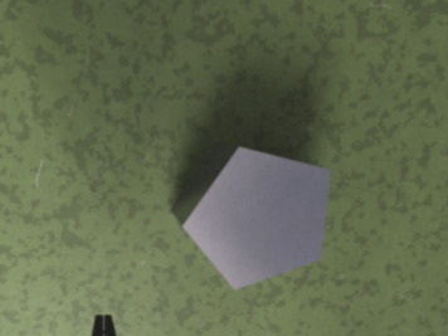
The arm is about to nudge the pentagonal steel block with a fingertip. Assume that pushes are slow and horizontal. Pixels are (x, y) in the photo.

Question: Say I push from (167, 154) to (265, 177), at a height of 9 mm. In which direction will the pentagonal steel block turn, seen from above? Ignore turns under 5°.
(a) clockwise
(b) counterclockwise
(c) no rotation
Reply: a
